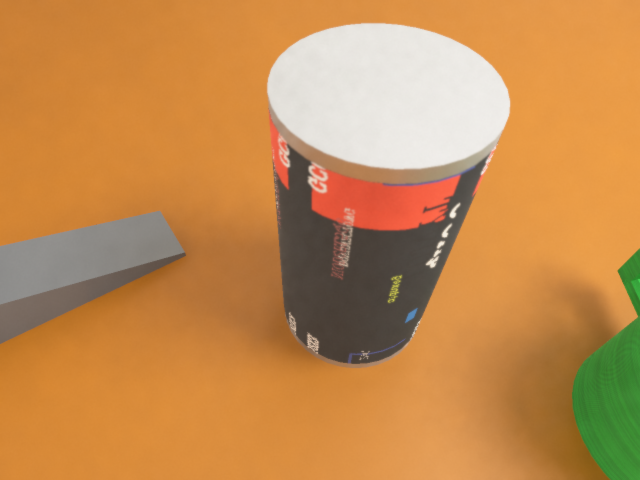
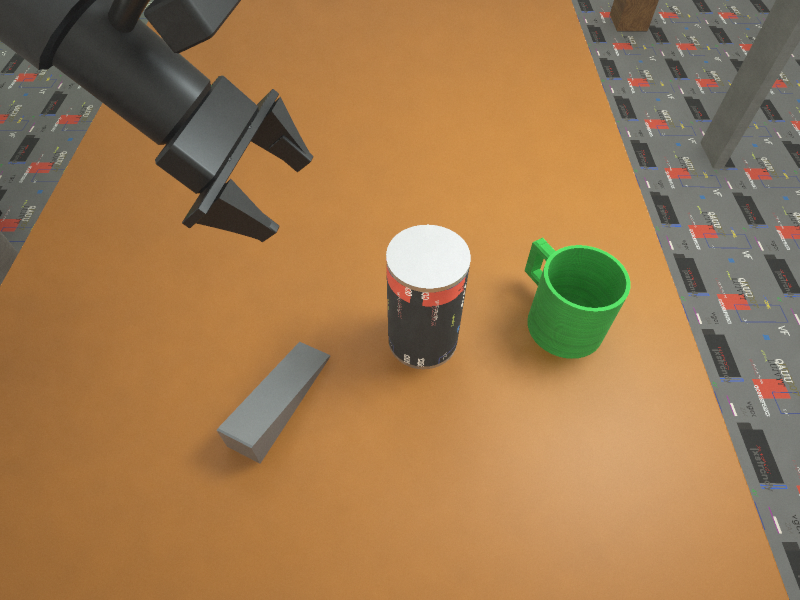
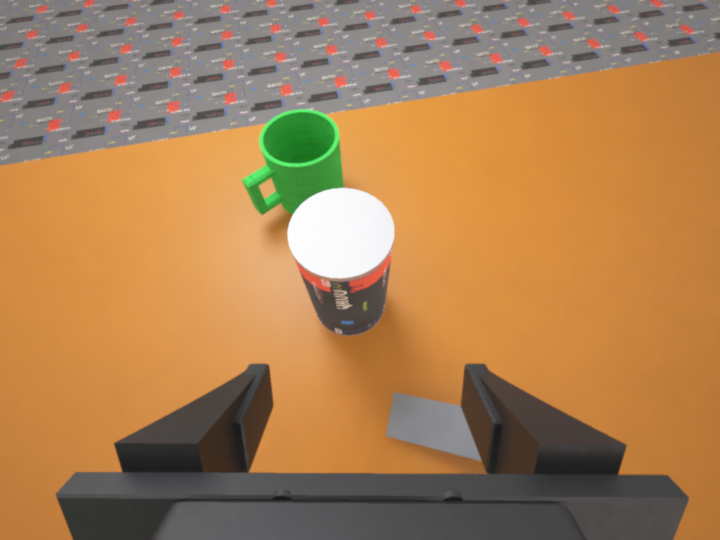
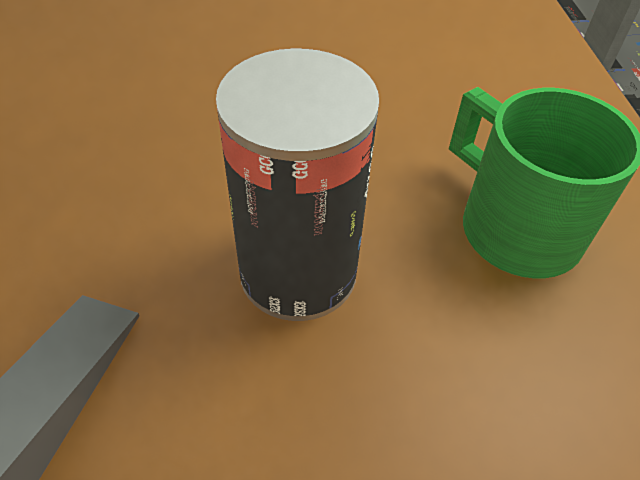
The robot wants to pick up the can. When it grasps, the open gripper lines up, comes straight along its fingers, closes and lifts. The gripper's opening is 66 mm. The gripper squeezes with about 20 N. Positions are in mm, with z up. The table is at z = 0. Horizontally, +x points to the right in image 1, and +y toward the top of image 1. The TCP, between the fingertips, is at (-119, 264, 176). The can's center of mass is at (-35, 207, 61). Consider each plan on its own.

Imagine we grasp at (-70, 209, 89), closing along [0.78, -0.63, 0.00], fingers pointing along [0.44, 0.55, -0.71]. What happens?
A finger hits the can on the way in.

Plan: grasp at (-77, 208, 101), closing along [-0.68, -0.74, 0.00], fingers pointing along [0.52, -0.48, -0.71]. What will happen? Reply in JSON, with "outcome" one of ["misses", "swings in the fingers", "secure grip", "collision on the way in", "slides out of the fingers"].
{"outcome": "collision on the way in"}

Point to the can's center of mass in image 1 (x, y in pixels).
(364, 224)
